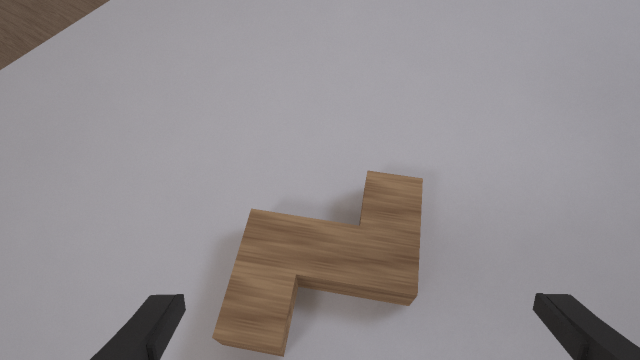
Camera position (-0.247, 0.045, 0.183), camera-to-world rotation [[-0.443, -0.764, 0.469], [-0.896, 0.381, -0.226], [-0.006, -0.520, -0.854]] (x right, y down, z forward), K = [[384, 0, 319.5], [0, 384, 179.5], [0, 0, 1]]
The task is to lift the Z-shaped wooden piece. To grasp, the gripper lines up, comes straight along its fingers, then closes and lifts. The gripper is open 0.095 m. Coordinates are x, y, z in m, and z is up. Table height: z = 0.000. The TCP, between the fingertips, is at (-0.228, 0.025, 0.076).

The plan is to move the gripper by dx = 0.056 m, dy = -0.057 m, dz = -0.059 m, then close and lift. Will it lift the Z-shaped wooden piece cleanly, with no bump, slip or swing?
Yes

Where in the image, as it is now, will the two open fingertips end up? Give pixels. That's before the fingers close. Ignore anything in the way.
(300, 179) and (488, 179)

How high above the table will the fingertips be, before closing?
0.017 m
